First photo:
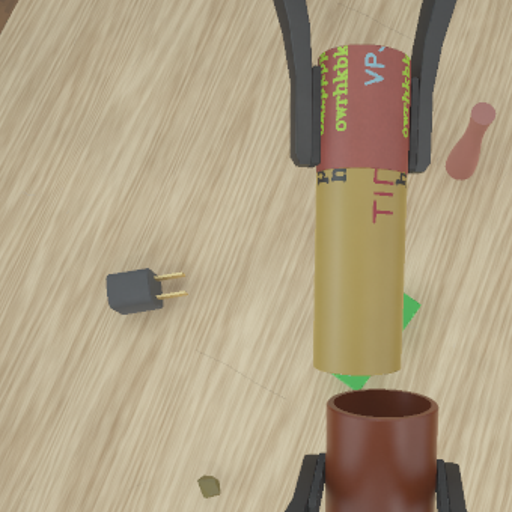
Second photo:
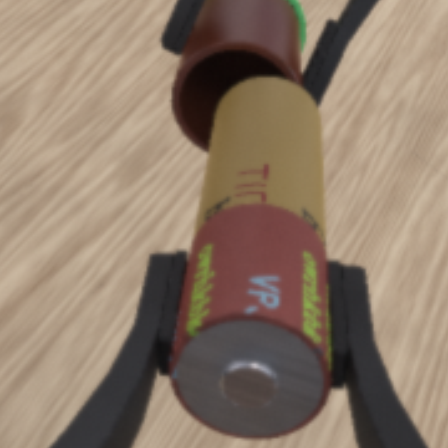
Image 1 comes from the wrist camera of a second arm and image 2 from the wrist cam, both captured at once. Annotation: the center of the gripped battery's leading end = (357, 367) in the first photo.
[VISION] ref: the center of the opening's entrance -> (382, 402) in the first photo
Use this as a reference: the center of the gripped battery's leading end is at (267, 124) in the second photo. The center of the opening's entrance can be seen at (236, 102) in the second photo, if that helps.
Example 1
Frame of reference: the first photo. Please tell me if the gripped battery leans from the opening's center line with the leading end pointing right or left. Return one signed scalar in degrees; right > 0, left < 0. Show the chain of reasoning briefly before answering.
Leading end at (357, 367)
50 mm back along its center line: (362, 151)
If it were straight, that would be at (361, 150)
The difference has a component of 1.1 px right
At about 4.4 px/mm, that's 1.1 / 4.4 = 0.2 mm
Its tail end leans asin(0.2 / 50) = 0° that way
Final answer: 0
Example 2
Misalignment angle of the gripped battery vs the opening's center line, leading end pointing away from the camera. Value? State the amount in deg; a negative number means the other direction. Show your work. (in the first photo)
Leading end at (357, 367)
50 mm back along its center line: (362, 151)
If it were straight, that would be at (361, 150)
The difference has a component of 1.0 px away from the camera
At about 0.72 px/mm, that's 1.0 / 0.72 = 1.4 mm
Its tail end leans asin(1.4 / 50) = 2° that way, so its leading end points toward the camera
Final answer: -2
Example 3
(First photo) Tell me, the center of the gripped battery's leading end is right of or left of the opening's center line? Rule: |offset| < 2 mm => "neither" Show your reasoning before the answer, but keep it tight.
Leading end at (357, 367), opening at (382, 402)
Gap along the axis ≈ 9.1 mm
Pushed straight in, it lands at (356, 404)
Its miss has a component of 26.0 px left
Scale that way ≈ 4.13 px/mm
Offset = 26.0 / 4.13 = 6.3 mm
Final answer: Left
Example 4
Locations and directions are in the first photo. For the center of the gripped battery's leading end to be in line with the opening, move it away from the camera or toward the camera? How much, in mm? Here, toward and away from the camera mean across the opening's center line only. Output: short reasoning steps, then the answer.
The first photo: leading end at (357, 367), opening at (382, 402)
The second photo: leading end at (267, 124), opening at (236, 102)
Let g be the gap along the axis, d the offset away from the first photo's camera, and s the offset to the right in the first photo
s ≈ -6.3 mm
In the first photo it looks 8.0 mm out along the axis: 0.96 g + 0.27 d + 0.01 s = 8.0
In the second photo it looks 3.4 mm out along the axis: 0.43 g + 0.87 d - 0.24 s = 3.4
Solving: g = 9.0 mm, d = -2.3 mm
Final answer: Away, 2.3 mm
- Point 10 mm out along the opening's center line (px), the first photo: (383, 362)
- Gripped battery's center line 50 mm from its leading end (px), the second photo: (256, 282)
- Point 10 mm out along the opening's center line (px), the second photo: (233, 124)
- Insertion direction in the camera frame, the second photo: [0.10, -0.36, 0.93]
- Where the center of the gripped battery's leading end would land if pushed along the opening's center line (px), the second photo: (268, 104)
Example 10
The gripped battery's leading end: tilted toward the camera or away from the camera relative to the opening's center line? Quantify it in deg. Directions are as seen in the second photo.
Toward, 1°
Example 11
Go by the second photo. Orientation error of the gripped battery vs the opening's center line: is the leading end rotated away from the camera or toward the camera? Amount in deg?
Toward, 1°
